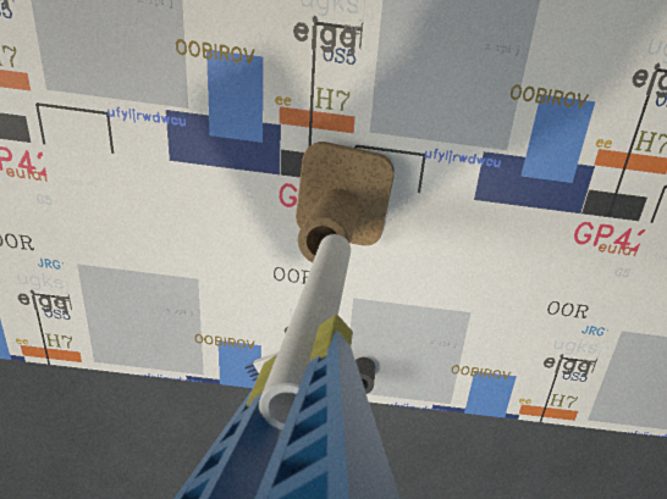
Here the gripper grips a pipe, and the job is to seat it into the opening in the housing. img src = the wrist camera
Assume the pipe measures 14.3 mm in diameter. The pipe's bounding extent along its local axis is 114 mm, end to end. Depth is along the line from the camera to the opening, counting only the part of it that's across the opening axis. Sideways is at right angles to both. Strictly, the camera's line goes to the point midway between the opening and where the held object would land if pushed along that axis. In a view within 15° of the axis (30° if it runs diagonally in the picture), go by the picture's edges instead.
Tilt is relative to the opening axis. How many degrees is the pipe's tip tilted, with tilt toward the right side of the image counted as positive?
-2°
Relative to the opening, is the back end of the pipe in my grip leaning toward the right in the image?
Yes
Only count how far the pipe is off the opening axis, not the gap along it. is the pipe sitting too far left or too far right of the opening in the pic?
too far right
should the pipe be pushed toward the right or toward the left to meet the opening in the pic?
toward the left
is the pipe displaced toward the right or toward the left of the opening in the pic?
toward the right
